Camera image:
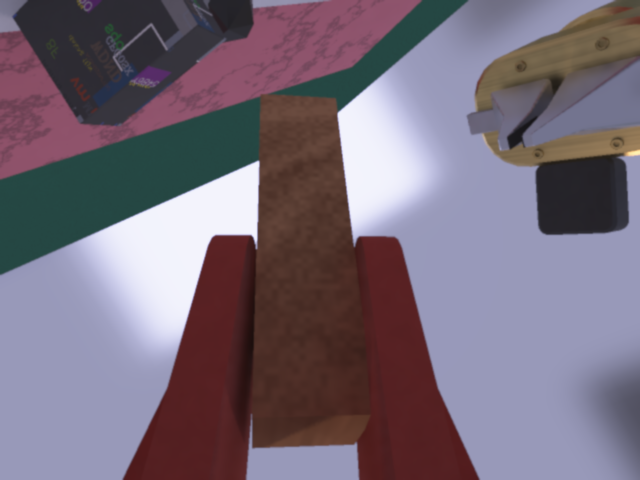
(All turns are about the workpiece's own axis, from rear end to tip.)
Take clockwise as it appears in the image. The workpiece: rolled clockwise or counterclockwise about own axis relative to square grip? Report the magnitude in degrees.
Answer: 5° clockwise

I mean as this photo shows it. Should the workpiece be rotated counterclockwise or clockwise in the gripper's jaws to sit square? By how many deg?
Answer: 5° counterclockwise

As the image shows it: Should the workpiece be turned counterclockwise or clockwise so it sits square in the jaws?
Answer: counterclockwise

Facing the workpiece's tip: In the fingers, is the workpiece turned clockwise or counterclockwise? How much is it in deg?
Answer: 5° counterclockwise
